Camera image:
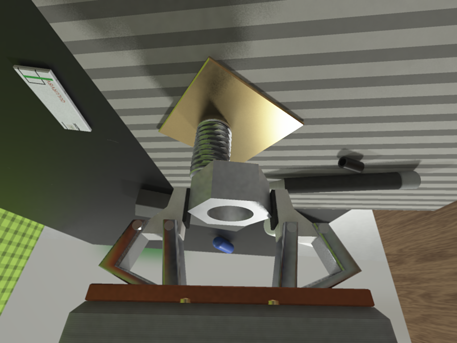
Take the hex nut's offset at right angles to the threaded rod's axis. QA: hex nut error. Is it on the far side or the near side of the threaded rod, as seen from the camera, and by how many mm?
Near side, 4.0 mm
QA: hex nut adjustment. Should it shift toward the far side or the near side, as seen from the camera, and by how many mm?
Far side, 4.0 mm
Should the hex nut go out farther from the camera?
Yes
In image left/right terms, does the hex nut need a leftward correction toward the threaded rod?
Yes
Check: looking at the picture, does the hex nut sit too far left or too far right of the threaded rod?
Too far right
